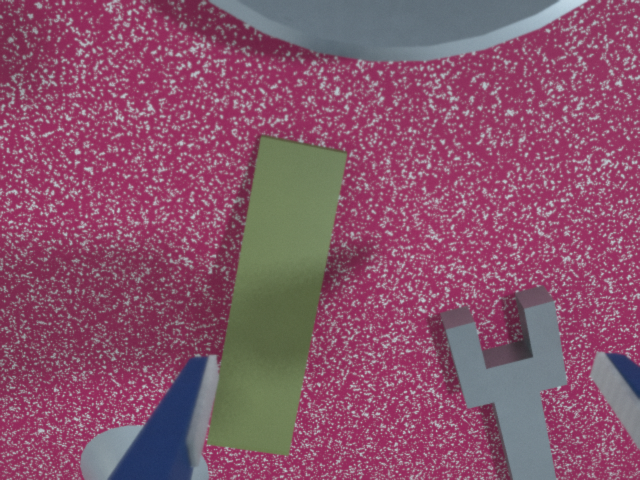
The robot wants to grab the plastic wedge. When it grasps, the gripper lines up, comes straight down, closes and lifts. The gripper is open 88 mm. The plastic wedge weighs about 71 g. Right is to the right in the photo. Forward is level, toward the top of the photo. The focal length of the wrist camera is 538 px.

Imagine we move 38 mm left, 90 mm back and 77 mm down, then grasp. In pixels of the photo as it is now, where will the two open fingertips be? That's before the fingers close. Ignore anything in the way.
(177, 408) and (378, 406)

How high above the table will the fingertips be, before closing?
12 mm

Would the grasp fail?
Yes

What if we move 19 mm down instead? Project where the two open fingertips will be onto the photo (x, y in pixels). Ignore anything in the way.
(229, 318) and (560, 316)

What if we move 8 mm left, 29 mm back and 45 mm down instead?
(222, 342) and (485, 340)

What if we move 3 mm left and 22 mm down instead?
(220, 311) and (544, 308)

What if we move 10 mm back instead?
(221, 398) and (583, 395)
